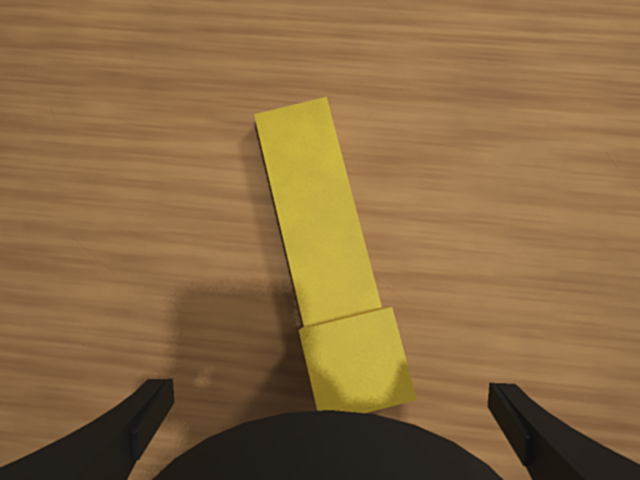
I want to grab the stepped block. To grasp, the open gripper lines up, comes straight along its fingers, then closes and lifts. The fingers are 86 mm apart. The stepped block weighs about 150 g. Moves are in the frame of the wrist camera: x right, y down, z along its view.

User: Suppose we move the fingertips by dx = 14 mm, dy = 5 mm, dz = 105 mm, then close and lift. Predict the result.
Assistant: It's held firmly, and lifts cleanly.

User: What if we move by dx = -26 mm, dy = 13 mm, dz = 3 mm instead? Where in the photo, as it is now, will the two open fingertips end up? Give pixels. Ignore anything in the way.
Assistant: (88, 433) and (391, 438)

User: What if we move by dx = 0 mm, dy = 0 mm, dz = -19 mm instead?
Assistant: (148, 416) and (517, 421)
